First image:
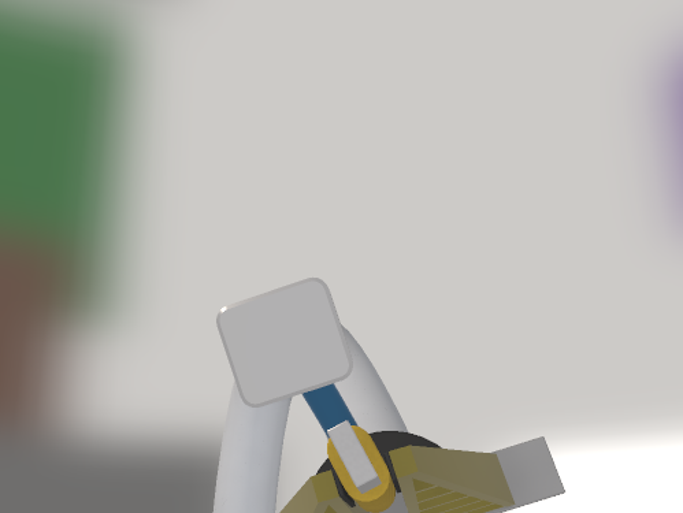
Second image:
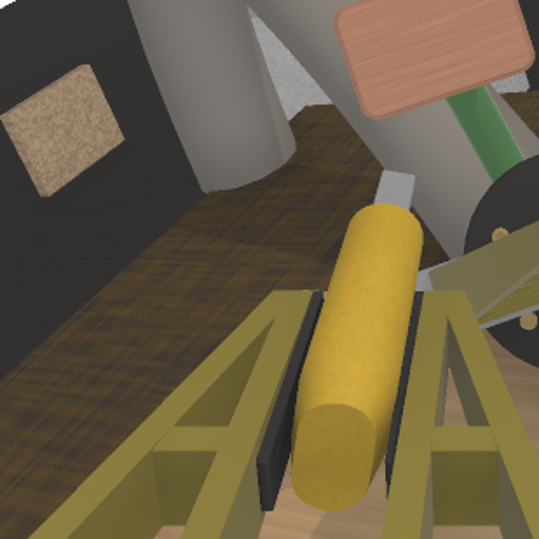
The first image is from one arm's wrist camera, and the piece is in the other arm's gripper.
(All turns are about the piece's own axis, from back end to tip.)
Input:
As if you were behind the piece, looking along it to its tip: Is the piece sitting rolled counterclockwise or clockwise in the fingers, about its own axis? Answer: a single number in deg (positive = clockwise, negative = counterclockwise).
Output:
+10.6
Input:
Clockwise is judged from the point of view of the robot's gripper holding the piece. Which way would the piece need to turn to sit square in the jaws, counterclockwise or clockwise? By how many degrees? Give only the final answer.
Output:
Counterclockwise, 10.6°
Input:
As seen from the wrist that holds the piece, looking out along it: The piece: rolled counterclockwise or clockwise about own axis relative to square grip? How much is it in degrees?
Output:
Clockwise, 10.6°
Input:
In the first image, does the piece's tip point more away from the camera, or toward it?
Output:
Toward
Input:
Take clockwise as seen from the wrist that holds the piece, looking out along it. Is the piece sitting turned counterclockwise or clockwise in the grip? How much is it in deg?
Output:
Clockwise, 10.6°
